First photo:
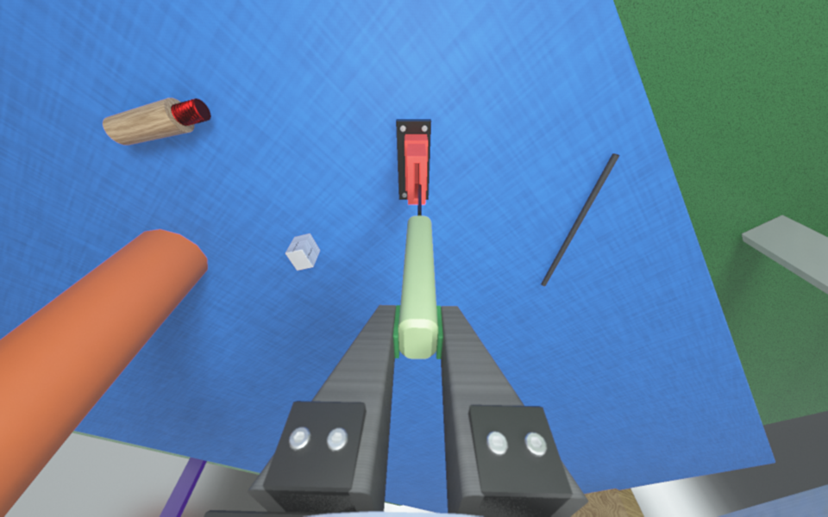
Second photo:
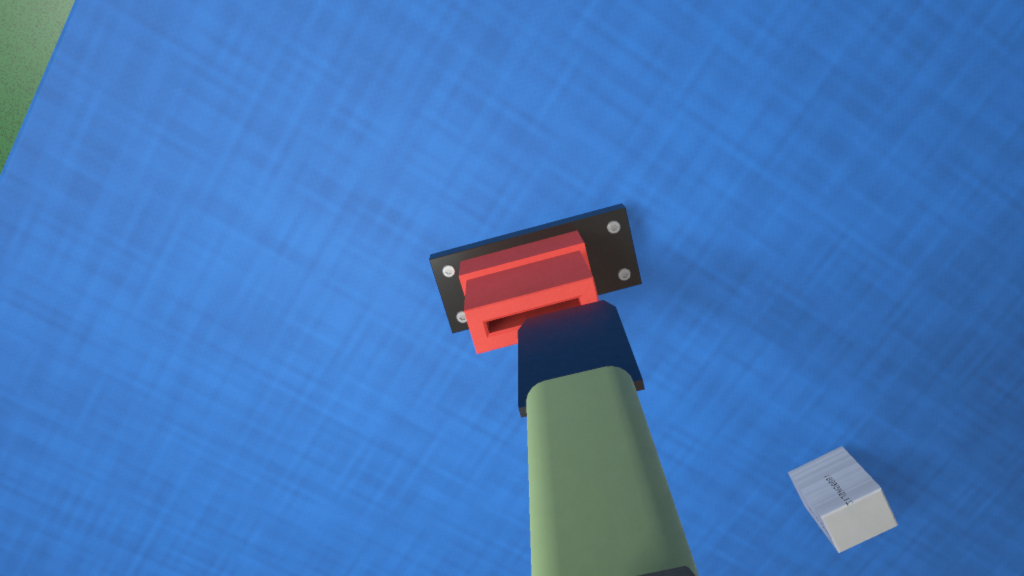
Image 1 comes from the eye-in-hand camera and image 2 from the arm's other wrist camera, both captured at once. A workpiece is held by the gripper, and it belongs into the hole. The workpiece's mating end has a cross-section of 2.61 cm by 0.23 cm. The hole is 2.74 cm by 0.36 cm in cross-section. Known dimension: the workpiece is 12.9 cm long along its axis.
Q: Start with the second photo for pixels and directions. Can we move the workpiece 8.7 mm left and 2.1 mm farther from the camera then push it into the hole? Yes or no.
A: No. Tilt the workpiece's back end 3 degrees right, pivoting on its leading end. Then make that move, and guide it straight in.
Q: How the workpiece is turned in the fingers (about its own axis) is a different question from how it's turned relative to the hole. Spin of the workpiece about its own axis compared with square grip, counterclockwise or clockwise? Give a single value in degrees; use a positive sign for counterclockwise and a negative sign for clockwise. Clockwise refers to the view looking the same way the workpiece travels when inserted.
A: 0
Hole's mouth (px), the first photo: x=416, y=182
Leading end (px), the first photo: x=419, y=197
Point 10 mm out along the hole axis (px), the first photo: x=416, y=188
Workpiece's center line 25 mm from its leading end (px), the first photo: x=419, y=213
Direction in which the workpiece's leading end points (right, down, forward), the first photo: [0.02, -0.59, 0.81]
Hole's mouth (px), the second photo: x=534, y=316
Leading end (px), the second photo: x=565, y=311
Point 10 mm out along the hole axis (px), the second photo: x=536, y=329
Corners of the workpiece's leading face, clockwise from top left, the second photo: x=526, y=318, x=603, y=299, x=604, y=303, x=527, y=322
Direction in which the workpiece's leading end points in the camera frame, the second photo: [0.00, -0.34, 0.94]
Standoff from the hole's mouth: 7.7 mm
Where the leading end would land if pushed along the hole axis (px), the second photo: x=562, y=301
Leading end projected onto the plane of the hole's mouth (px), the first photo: x=419, y=193
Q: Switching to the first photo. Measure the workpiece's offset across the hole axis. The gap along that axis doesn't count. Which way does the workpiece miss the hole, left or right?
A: right
